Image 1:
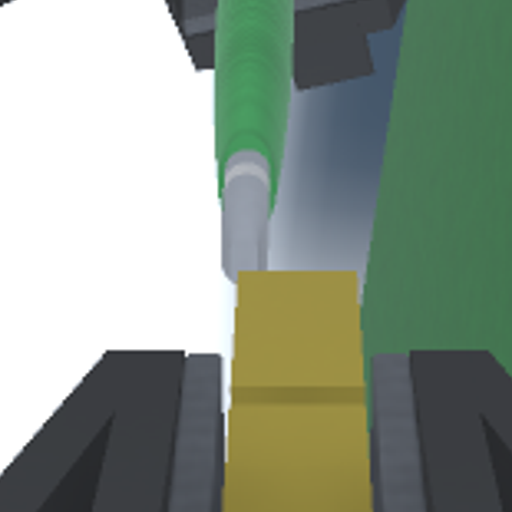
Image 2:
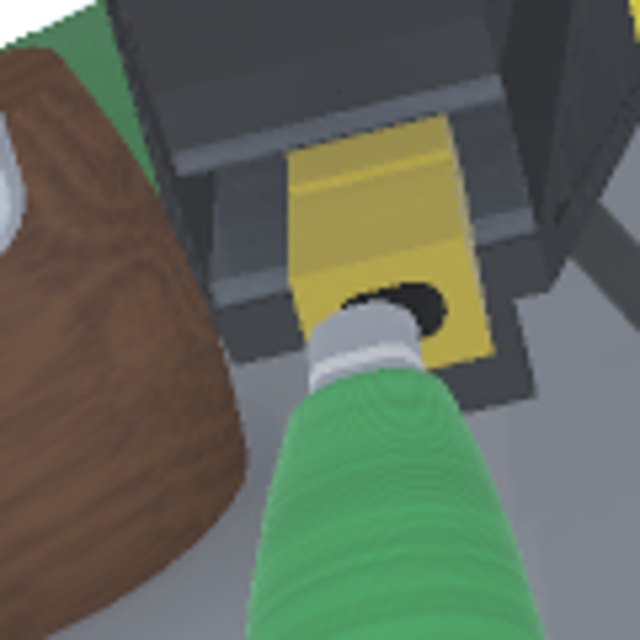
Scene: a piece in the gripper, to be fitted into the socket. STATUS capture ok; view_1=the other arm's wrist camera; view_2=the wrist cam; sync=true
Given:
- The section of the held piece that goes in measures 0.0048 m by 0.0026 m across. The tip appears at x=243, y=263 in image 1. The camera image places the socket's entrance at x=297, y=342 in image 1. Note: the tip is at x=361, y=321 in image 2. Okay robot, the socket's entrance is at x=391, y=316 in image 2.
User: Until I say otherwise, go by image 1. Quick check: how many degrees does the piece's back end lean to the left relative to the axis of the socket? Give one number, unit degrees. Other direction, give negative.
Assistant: 0
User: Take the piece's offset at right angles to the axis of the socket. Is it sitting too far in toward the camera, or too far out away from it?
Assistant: Too far in toward the camera
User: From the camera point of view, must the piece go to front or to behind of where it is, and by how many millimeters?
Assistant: To behind, 0.8 mm
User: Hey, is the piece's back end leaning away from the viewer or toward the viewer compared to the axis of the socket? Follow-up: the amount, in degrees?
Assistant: 0°
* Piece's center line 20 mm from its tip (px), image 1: x=251, y=109
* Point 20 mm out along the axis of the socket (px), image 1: x=297, y=164
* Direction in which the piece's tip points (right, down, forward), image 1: [0.01, 0.28, -0.96]
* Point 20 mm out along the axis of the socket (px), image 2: x=411, y=523
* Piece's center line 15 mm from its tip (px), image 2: x=375, y=477
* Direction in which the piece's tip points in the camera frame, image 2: [-0.03, -0.34, 0.94]
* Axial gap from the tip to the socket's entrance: 6.4 mm
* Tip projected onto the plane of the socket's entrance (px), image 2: x=357, y=264
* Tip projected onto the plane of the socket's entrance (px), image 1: x=240, y=326
